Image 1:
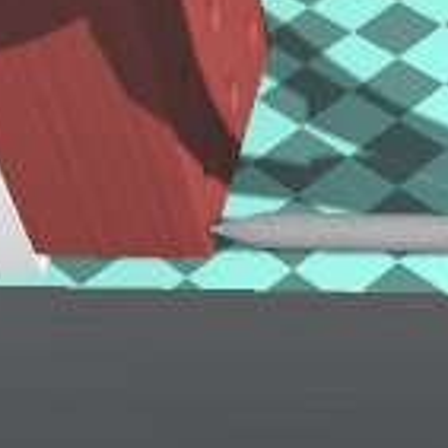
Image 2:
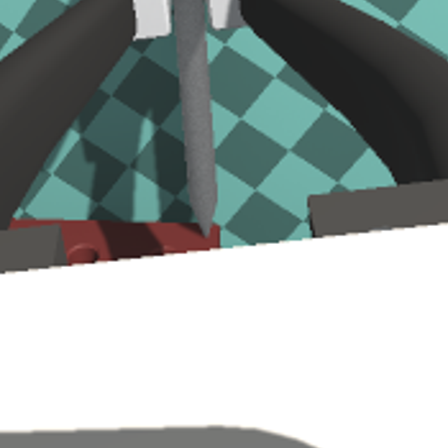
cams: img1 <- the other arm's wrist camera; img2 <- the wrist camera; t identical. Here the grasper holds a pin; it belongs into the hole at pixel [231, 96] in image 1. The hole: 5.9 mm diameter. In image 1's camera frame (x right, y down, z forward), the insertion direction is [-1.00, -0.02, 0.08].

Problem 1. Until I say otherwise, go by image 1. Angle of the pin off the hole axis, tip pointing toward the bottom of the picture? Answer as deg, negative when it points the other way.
-0.2
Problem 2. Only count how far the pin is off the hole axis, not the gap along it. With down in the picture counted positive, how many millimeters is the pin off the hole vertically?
21 mm
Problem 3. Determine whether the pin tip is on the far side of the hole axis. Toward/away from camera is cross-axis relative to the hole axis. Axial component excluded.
no
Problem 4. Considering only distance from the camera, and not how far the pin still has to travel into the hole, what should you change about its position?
Move it farther from the camera
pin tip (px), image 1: [210, 228]
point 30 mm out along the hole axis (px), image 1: [416, 98]
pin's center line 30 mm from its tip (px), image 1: [405, 233]
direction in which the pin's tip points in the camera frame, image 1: [-1.00, -0.02, 0.07]
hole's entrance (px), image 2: [82, 256]
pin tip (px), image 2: [206, 235]
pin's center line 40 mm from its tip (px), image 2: [192, 52]
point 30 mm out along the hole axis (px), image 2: [66, 120]
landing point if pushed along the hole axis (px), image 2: [206, 237]
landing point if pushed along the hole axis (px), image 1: [207, 228]
